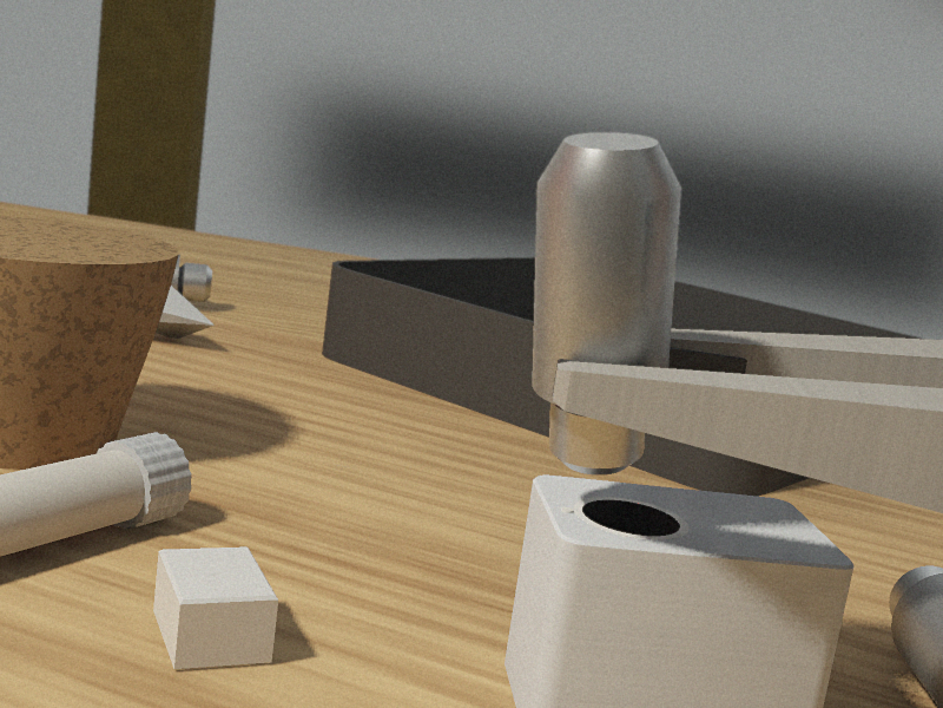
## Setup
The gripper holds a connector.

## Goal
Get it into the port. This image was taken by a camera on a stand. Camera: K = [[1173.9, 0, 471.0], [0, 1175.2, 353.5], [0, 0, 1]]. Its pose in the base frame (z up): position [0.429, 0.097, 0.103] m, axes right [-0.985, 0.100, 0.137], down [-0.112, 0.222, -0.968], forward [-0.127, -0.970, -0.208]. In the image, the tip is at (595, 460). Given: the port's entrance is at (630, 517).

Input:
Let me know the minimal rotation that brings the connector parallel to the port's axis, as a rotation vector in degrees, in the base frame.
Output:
[8, -8, 0]
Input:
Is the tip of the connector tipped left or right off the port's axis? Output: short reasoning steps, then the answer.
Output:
Tip at (595, 460)
50 mm back along its center line: (609, 175)
If it were straight, that would be at (643, 171)
The difference has a component of 31.8 px left
At about 6.23 px/mm, that's 31.8 / 6.23 = 5.1 mm
Its top leans asin(5.1 / 50) = 6° that way, so its tip points right
So: Right
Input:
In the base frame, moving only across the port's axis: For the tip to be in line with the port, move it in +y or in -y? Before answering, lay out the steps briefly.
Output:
Move right ≈ 7.6 mm, along [-0.96, 0.27, 0.00]
Move away from the camera ≈ -1.3 mm, along [-0.27, -0.96, 0.00]
y: 7.6 × 0.27 + -1.3 × -0.96 = 3.3 mm
So: +y
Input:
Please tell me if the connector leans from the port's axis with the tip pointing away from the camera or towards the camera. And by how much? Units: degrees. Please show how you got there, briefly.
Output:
If it were straight, the connector would be seen about 74° from end-on
It's seen about 64° from end-on
Its top leans 74 - 64 = 10° towards the camera, so its tip points away from the camera
So: Away, 10°
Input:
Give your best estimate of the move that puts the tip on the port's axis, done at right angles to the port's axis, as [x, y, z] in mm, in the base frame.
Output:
[-7.0, 3.3, 0.0]
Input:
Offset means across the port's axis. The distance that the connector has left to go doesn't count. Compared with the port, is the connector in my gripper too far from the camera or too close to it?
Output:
It's too far from the camera.
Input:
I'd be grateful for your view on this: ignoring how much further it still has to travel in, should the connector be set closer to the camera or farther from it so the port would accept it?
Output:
closer
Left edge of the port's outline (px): (582, 508)
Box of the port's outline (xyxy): [582, 500, 679, 536]
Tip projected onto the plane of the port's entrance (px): (587, 507)
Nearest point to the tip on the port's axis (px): (639, 470)
